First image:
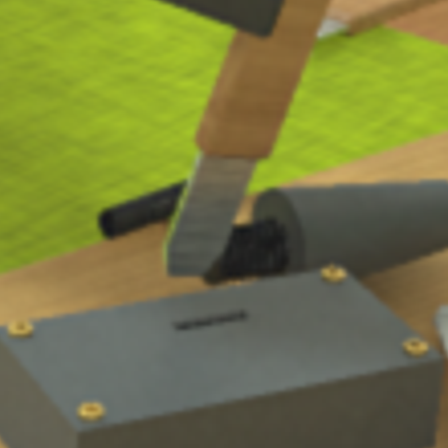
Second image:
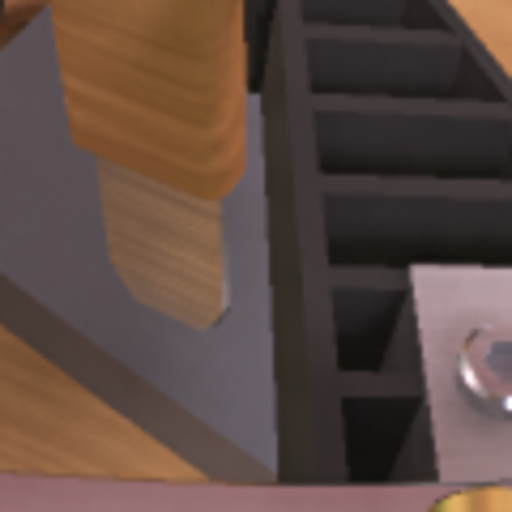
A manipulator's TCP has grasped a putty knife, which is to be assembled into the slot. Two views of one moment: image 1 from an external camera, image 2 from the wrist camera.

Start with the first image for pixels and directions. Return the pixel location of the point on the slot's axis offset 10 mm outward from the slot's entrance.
[214, 283]
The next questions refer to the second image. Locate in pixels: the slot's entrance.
[170, 277]
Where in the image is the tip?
[171, 314]
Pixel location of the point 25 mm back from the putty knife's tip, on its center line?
[161, 207]
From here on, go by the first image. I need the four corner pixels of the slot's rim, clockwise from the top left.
[174, 323], [242, 311], [248, 316], [179, 329]
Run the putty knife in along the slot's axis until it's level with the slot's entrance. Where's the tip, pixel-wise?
[179, 309]
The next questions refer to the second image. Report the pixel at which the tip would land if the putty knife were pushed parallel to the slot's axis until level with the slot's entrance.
[164, 335]
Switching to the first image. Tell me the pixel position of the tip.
[182, 275]
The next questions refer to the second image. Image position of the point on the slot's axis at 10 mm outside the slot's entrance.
[177, 251]
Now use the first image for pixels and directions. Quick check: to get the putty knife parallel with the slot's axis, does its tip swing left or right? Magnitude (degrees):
15 degrees right
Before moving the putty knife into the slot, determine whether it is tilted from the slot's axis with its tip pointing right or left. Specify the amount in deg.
15 degrees left
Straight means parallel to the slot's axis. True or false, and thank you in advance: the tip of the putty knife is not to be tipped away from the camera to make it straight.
False
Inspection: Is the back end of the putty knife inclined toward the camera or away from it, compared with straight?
The back end is inclined 2° away from the camera.
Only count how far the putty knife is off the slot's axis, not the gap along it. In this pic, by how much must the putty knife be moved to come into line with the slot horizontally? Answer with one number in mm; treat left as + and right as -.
-8.3 mm
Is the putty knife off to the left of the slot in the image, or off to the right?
It's off to the left.
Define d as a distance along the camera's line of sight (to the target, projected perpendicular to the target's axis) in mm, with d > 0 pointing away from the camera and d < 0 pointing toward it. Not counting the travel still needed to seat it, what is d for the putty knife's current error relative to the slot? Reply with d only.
5.0
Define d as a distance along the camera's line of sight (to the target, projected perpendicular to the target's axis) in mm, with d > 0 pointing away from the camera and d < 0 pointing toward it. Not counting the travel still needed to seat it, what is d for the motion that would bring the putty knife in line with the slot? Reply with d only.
-5.0
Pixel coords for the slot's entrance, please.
[211, 320]
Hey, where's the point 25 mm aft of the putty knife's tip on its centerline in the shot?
[216, 187]
